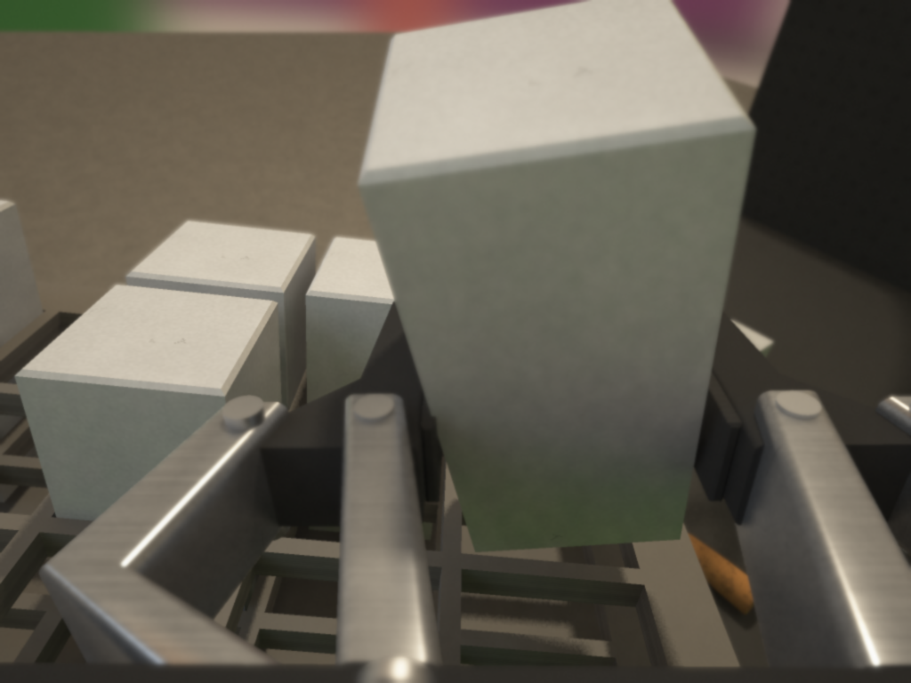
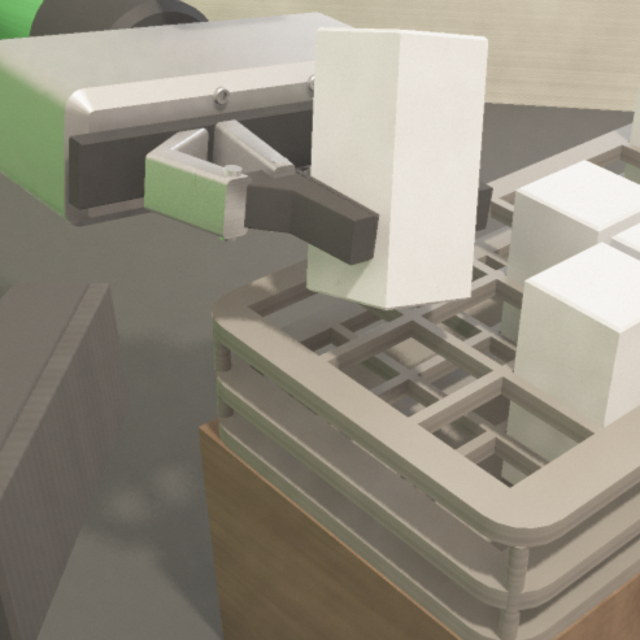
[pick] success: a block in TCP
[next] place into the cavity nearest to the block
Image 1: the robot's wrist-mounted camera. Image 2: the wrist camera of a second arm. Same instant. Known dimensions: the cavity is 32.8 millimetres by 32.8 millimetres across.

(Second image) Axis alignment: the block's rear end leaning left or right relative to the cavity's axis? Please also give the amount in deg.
0°
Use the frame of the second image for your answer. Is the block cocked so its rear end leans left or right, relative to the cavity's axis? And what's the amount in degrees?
0°
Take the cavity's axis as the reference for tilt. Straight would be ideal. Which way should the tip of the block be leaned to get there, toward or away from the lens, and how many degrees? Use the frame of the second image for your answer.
Away from the lens, 22°
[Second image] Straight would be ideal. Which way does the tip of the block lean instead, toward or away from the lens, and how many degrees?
Toward the lens, 22°
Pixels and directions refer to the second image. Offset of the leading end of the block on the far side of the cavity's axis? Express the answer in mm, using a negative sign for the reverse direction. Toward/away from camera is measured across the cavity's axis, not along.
7
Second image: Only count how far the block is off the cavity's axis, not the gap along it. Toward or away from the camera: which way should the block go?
Toward the camera
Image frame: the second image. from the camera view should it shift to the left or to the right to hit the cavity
to the right
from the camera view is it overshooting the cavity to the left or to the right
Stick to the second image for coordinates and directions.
to the left
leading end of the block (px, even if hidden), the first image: (565, 462)
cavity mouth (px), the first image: (541, 496)
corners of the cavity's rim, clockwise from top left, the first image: (462, 437), (605, 450), (639, 569), (461, 553)
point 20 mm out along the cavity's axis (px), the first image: (561, 418)
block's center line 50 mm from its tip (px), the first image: (546, 230)
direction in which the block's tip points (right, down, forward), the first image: [0.17, 0.69, 0.71]
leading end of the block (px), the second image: (388, 295)
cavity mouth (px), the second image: (410, 366)
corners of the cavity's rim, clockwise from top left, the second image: (326, 361), (412, 319), (493, 370), (408, 417)
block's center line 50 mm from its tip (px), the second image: (398, 108)
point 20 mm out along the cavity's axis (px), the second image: (413, 305)
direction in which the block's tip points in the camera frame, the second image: [-0.06, 0.97, 0.23]
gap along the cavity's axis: 18 mm
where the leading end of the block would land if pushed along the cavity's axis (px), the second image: (385, 349)
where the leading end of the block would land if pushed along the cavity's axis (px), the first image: (546, 535)
